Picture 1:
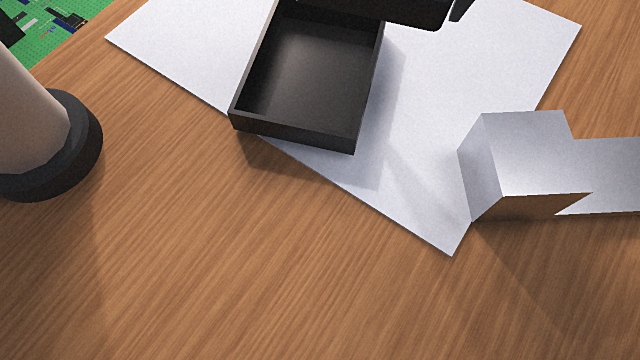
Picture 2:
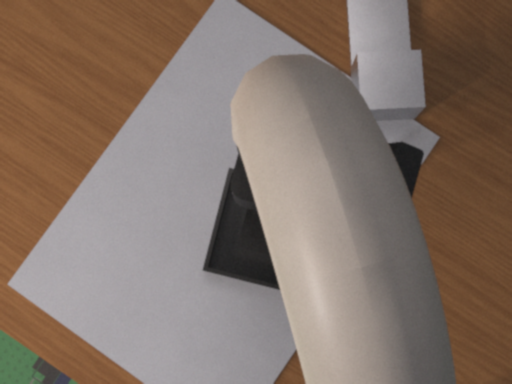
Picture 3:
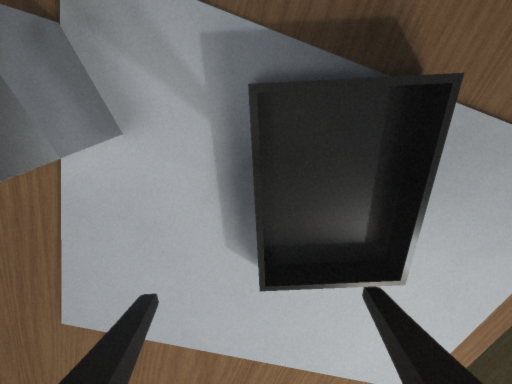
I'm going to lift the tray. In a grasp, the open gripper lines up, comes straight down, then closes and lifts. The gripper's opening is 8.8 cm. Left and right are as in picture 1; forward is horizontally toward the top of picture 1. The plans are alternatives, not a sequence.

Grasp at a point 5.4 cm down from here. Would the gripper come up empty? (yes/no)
no

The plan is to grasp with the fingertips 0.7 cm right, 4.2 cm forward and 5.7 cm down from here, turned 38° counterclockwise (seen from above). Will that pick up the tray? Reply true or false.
true

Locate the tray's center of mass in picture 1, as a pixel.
(313, 73)

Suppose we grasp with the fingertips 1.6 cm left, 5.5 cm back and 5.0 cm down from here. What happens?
It's held firmly, and lifts cleanly.

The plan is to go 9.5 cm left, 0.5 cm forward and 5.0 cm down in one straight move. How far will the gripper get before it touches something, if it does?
All the way

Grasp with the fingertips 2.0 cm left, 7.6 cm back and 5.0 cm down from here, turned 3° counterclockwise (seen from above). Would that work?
No.

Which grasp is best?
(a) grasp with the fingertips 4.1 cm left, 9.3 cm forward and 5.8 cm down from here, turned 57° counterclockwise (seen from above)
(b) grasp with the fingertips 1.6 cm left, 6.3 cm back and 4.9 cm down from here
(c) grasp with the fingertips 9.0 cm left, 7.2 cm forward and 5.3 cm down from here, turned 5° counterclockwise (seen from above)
(b)

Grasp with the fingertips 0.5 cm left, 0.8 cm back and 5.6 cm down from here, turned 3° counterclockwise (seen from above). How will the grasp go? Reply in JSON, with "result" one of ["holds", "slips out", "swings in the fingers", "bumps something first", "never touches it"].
{"result": "holds"}

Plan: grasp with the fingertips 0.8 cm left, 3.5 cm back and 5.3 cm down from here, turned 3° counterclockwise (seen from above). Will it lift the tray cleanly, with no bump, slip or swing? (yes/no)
yes

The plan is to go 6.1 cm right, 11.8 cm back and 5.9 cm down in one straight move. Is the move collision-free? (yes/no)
no
